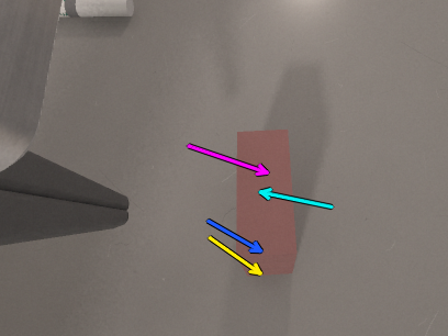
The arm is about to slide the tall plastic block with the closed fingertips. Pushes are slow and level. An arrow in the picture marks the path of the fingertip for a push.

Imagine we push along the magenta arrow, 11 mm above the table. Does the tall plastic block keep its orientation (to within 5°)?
No.
